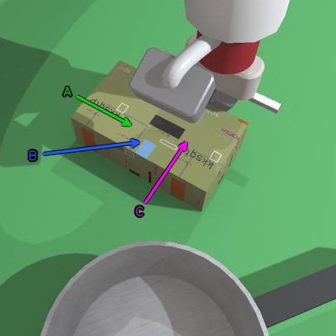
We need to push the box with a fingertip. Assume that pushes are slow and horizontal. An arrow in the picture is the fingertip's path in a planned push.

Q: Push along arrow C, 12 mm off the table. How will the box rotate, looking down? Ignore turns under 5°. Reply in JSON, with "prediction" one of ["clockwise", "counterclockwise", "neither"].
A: {"prediction": "counterclockwise"}
